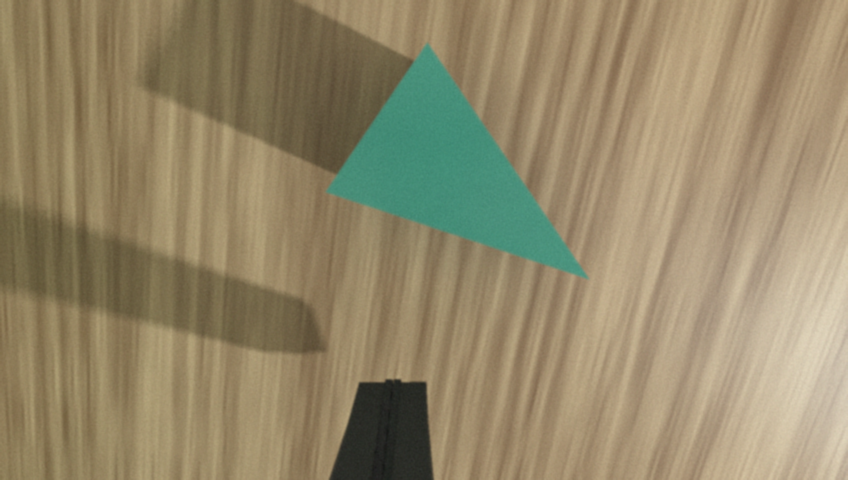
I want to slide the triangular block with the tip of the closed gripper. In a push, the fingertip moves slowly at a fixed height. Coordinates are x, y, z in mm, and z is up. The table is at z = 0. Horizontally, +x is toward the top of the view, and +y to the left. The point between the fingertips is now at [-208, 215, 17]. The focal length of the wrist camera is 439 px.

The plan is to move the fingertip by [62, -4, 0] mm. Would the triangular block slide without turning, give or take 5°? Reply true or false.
false

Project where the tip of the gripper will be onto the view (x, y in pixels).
[406, 160]

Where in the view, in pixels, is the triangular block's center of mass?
[446, 171]

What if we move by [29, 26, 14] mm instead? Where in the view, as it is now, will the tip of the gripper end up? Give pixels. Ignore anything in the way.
[269, 315]
